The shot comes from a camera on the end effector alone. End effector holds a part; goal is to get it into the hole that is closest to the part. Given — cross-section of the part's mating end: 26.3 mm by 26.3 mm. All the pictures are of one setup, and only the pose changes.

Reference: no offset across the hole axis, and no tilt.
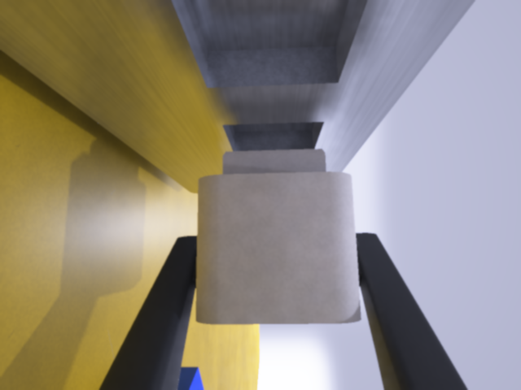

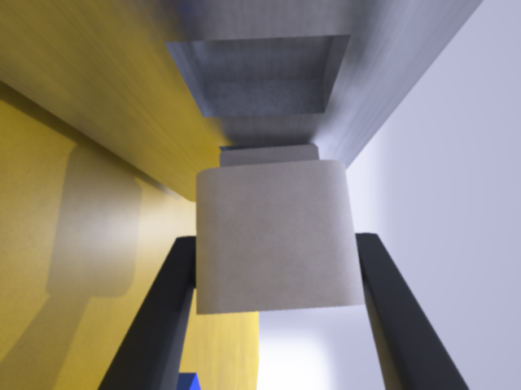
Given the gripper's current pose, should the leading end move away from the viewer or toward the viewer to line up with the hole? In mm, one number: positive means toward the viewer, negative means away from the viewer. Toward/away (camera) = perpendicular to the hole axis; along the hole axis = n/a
-3.5
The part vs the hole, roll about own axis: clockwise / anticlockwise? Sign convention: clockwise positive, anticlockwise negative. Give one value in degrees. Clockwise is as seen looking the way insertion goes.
0.0
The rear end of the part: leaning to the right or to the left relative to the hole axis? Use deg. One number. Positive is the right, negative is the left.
2.7
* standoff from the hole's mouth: 3.2 mm
